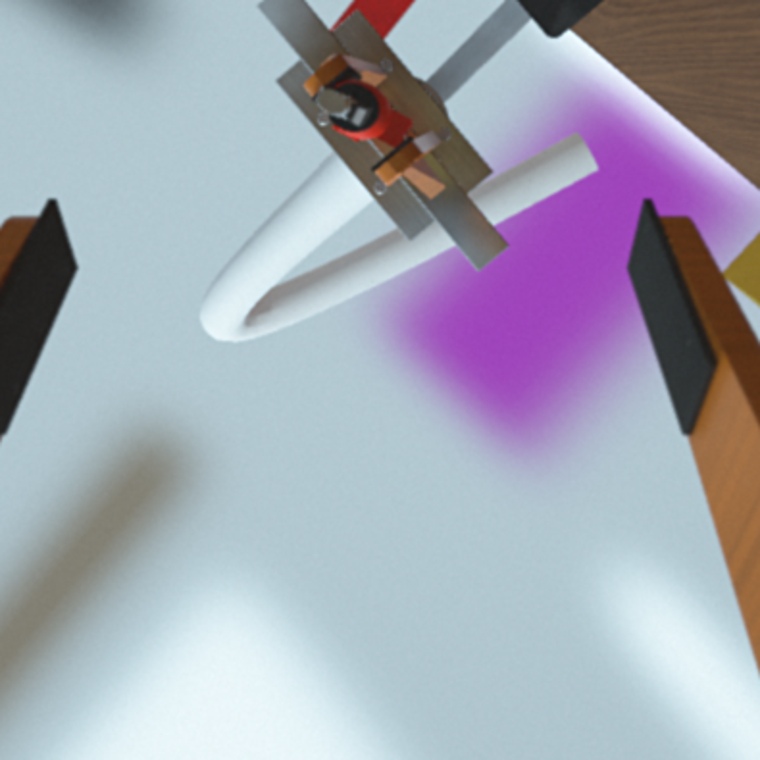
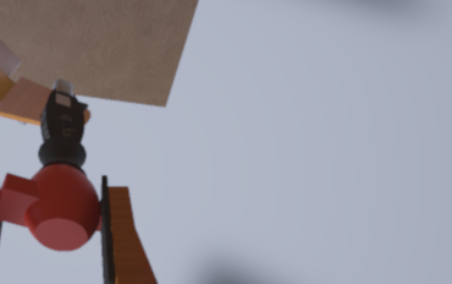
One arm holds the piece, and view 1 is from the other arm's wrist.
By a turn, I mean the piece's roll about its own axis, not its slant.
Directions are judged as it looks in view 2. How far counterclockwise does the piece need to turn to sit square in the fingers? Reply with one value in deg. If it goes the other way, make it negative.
21
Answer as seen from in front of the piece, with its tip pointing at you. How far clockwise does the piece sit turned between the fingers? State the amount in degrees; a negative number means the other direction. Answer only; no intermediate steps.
-21
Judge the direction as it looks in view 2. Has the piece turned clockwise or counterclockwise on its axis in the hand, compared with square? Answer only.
Clockwise
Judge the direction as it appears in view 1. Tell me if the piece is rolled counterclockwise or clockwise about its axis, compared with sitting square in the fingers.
Counterclockwise
